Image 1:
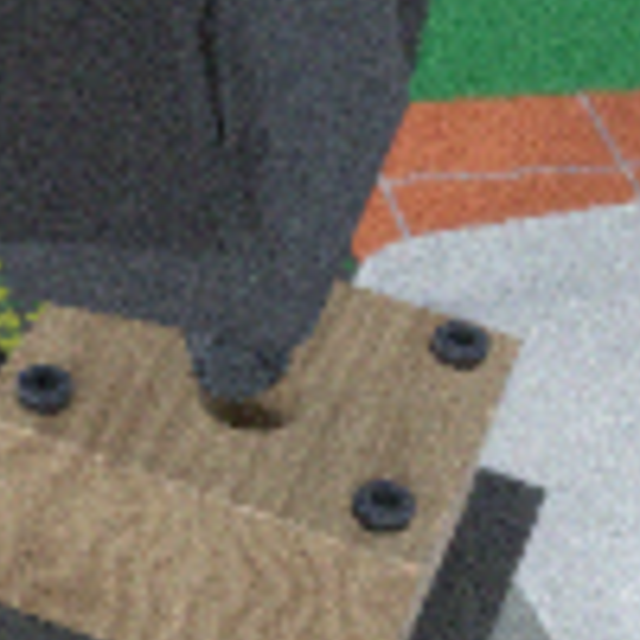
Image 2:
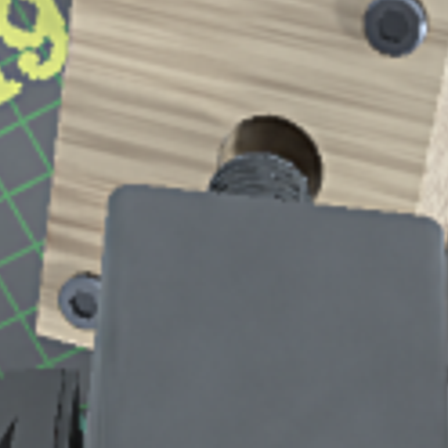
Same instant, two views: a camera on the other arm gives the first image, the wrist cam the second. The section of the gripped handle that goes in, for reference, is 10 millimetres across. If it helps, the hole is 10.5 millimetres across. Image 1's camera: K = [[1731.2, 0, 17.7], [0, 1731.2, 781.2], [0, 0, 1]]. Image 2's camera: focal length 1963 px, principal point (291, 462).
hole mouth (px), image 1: (250, 395)
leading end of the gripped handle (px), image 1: (242, 358)
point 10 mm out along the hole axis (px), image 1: (267, 313)
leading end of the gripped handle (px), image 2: (257, 196)
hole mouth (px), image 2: (269, 168)
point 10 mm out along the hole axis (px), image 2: (240, 200)
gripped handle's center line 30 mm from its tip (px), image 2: (259, 387)
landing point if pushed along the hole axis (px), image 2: (269, 183)
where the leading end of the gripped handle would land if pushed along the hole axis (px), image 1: (236, 391)
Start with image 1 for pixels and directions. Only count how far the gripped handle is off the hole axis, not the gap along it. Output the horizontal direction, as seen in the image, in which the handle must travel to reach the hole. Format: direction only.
right
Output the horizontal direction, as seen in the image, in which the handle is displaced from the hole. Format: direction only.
left
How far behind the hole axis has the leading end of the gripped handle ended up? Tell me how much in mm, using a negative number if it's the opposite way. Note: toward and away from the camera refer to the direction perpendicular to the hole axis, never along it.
0.1
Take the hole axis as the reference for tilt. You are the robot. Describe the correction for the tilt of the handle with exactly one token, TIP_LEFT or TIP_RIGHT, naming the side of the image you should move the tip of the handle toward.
TIP_LEFT
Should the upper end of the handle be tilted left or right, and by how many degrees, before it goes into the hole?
Right, 14 degrees
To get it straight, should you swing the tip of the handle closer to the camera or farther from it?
closer
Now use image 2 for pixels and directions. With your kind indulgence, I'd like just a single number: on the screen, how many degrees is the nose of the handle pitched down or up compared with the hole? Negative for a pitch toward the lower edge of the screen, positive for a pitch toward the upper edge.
+13°
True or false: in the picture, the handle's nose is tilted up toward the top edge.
True
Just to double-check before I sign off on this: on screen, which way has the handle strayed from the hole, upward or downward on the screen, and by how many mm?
Downward, 1.5 mm
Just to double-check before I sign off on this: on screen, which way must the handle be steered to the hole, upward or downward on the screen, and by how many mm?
Upward, 1.5 mm
